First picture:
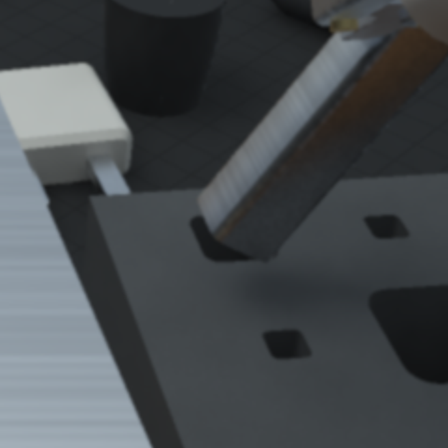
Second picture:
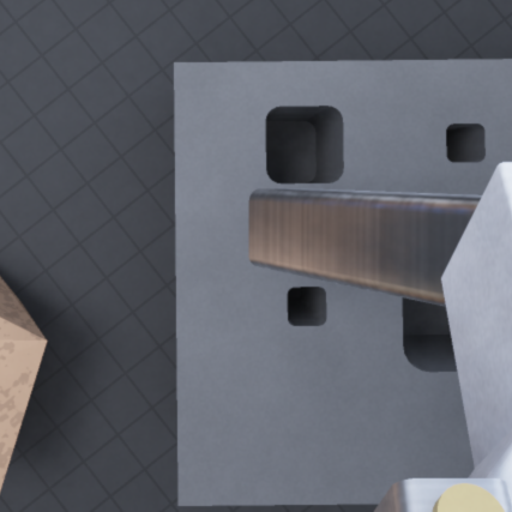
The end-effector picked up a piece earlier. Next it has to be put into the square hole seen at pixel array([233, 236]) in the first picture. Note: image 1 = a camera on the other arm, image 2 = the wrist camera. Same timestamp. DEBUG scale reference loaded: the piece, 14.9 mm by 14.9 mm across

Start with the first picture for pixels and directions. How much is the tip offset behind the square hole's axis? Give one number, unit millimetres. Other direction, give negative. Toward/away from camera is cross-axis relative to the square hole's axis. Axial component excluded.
-18.3

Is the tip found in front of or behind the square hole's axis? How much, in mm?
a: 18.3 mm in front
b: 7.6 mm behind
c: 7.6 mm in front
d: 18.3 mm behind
a

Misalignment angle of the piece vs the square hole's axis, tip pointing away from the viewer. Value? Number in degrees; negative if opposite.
-11
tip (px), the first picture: [232, 229]
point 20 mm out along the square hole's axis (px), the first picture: [244, 162]
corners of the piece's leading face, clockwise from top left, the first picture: [194, 194], [249, 220], [271, 266], [214, 239]
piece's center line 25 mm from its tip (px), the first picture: [307, 141]
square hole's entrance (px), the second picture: [304, 144]
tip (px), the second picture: [280, 226]
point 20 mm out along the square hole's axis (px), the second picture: [320, 138]
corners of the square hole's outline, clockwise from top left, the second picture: [265, 106], [342, 105], [344, 183], [266, 184]
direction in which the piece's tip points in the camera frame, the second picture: [-0.51, 0.00, 0.86]
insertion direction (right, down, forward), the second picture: [0.00, 0.02, 1.00]
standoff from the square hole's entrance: 15.2 mm
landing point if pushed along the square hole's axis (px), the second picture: [272, 222]
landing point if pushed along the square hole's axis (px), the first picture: [224, 288]
